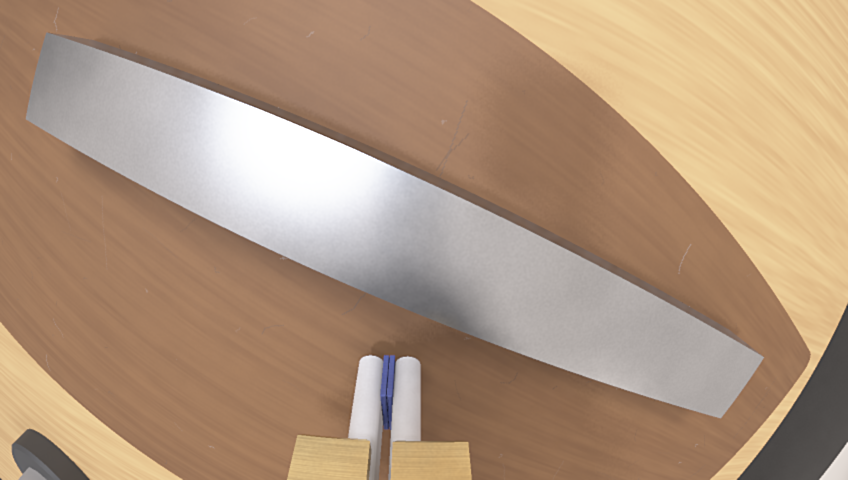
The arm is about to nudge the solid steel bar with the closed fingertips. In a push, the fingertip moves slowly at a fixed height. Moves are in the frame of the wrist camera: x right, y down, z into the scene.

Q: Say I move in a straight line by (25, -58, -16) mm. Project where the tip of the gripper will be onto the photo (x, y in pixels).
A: (478, 178)

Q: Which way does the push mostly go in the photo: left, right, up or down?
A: up

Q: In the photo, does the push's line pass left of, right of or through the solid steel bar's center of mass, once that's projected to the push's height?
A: Right of it

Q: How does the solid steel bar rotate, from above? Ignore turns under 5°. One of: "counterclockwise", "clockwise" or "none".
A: counterclockwise

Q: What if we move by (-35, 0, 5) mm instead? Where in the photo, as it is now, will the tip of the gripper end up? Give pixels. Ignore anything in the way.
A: (288, 364)

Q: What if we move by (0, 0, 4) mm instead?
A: (391, 368)

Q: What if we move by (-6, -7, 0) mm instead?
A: (372, 351)

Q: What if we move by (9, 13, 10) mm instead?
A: (420, 400)
